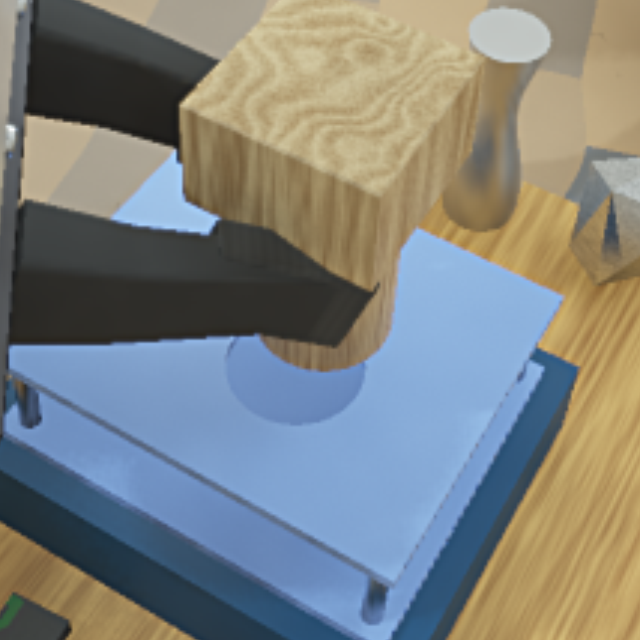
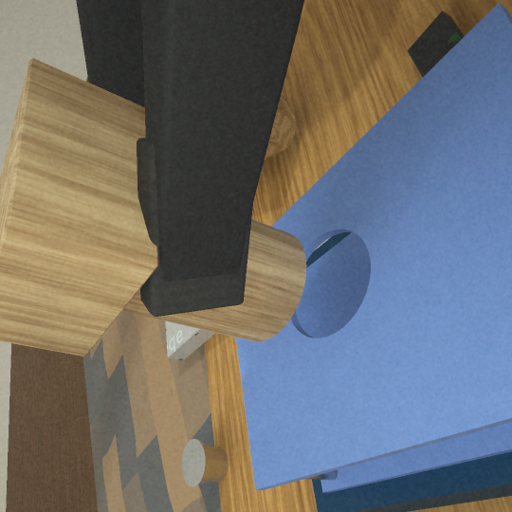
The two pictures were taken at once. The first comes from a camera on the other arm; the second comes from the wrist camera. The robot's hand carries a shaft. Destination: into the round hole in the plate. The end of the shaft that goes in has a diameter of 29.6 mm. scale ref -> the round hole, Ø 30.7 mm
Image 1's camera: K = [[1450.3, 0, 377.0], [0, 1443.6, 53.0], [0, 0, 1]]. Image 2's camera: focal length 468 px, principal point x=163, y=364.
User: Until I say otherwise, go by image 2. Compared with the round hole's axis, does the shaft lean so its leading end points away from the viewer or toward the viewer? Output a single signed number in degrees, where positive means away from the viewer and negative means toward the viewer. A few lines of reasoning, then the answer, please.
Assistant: If it were straight, the shaft would be seen about 55° from end-on
It's seen about 55° from end-on
Its tail end leans 55 - 55 = 0°
So: 0

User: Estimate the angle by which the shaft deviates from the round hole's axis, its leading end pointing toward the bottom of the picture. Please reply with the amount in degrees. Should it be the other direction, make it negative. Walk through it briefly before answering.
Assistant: Leading end at x=266, y=287
50 mm back along its center line: x=87, y=233
If it were straight, that would be at x=86, y=239
The difference has a component of 5.2 px toward the top of the picture
At about 4.62 px/mm, that's 5.2 / 4.62 = 1.1 mm
Its tail end leans asin(1.1 / 50) = 1° that way, so its leading end points toward the bottom of the picture
So: +1
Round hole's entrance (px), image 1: x=295, y=364
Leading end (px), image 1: x=323, y=312
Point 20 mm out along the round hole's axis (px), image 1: x=299, y=308
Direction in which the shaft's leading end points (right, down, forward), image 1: [-0.06, 0.73, 0.68]
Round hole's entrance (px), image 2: x=324, y=284
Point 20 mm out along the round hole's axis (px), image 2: x=267, y=267
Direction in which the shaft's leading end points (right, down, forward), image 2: [0.89, 0.17, 0.43]
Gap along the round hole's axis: 17.8 mm
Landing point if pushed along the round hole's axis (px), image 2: x=316, y=301
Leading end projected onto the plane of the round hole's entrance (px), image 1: x=318, y=362

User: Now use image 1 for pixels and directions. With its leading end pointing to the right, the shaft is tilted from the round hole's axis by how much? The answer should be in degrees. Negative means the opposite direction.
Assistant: +1

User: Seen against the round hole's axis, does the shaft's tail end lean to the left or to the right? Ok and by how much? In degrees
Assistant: Left, 1 degree
